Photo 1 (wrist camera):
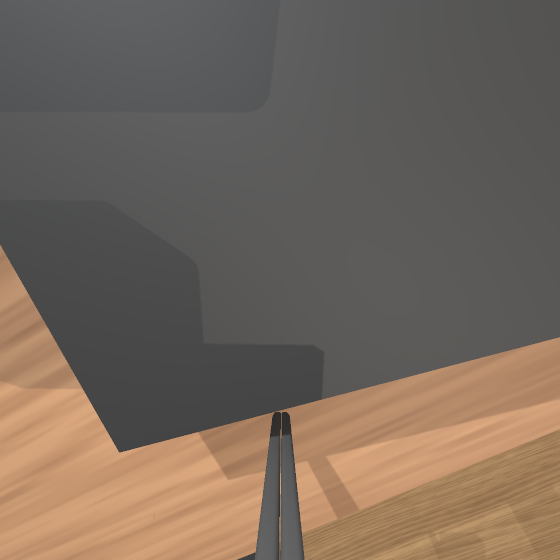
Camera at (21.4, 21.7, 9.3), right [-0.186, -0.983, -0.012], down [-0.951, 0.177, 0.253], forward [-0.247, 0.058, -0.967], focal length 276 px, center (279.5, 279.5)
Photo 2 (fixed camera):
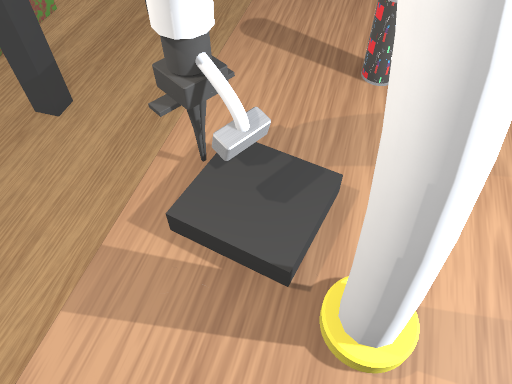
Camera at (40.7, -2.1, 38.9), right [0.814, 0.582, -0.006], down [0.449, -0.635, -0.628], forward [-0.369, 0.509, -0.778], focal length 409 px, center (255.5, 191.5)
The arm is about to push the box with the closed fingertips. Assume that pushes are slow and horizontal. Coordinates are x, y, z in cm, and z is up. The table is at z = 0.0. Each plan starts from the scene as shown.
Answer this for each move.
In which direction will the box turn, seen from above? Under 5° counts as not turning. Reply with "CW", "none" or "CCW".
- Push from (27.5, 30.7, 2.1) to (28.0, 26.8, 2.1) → CW
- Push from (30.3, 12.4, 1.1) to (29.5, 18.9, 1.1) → CCW
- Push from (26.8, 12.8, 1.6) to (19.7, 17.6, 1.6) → CW
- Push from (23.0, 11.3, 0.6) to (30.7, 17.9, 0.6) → CCW
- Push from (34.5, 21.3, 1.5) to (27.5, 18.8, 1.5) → CW
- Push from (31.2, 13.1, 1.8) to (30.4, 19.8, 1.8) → CCW
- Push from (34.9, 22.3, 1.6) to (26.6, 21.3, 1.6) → none
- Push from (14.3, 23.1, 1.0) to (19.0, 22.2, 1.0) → none
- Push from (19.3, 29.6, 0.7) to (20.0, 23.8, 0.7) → CCW
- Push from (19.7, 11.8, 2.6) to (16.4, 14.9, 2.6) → CW
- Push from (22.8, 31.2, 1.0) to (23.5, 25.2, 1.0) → none
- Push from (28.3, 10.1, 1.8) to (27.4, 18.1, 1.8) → CCW
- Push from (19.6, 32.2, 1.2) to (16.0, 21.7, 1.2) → CCW
